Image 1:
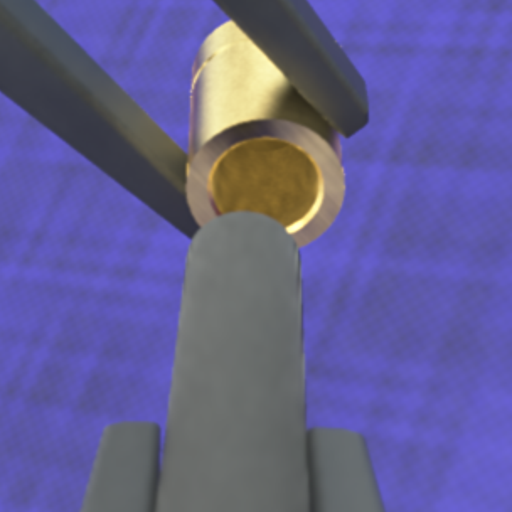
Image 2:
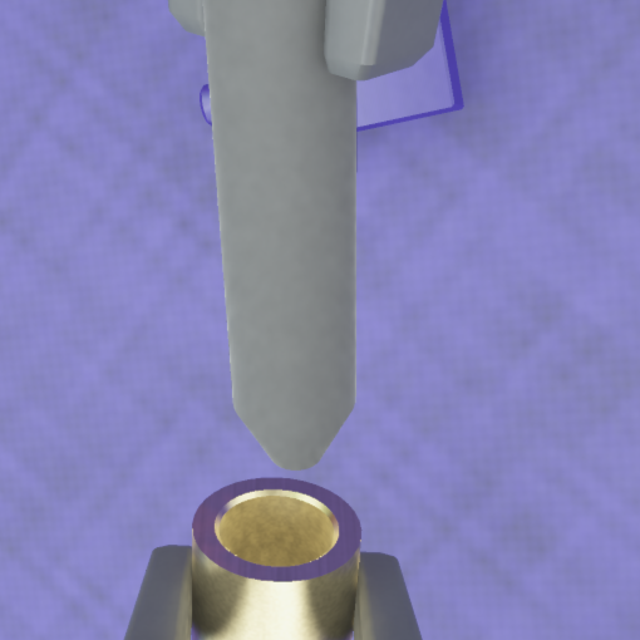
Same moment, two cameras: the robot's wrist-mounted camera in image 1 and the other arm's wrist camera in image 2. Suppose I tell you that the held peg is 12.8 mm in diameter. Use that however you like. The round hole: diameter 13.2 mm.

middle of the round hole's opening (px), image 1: [265, 188]
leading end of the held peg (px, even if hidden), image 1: [244, 236]
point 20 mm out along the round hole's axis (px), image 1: [268, 279]
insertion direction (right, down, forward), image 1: [0.04, -0.49, 0.87]
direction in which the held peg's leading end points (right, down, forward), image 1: [0.07, -0.37, 0.93]
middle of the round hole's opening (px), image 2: [276, 526]
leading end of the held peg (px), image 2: [296, 452]
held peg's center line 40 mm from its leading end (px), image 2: [283, 110]
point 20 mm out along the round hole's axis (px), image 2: [283, 375]
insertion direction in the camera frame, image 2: [-0.02, 0.87, 0.50]
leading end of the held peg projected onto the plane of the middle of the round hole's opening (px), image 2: [291, 538]
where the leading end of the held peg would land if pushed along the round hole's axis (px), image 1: [244, 185]
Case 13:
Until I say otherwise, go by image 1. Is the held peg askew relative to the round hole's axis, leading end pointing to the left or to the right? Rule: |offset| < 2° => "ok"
ok
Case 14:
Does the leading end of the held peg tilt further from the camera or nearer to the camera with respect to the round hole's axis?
further
